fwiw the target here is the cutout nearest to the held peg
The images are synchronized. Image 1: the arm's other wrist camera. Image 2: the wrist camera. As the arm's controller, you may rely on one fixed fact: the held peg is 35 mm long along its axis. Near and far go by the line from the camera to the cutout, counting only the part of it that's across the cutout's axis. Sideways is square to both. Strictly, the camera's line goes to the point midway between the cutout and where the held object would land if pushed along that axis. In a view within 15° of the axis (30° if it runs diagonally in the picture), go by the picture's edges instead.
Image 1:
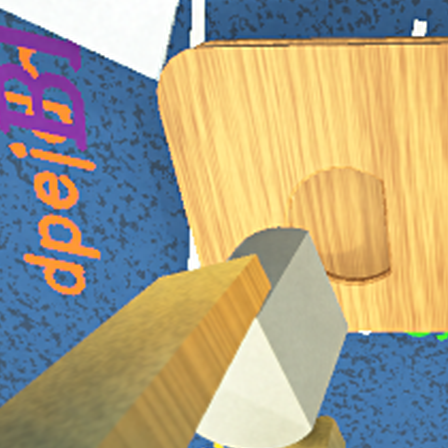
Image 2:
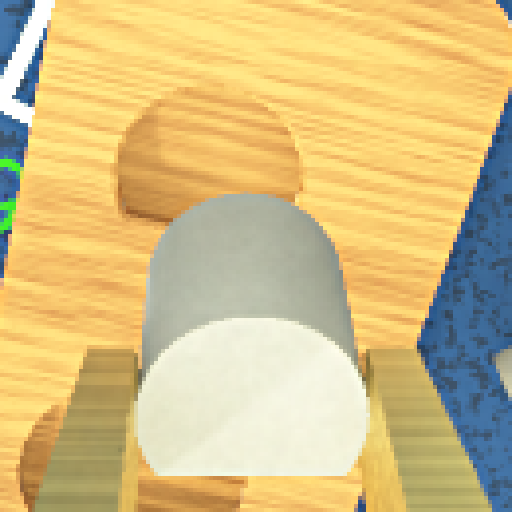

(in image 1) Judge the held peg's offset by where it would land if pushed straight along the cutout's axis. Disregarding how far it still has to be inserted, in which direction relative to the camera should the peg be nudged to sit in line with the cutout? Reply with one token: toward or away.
away
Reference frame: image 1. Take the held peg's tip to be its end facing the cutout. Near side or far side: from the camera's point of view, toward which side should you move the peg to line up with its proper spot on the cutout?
Far side
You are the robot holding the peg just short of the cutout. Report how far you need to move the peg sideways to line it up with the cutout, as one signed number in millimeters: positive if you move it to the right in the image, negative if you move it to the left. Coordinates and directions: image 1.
+5 mm
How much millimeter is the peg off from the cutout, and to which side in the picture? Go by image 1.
5 mm to the left
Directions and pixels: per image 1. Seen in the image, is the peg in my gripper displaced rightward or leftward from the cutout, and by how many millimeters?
Leftward, 5 mm
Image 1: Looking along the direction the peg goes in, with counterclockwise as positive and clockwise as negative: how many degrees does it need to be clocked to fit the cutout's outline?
-14°
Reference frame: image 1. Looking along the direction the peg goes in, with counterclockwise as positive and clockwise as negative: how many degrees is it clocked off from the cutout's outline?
14°
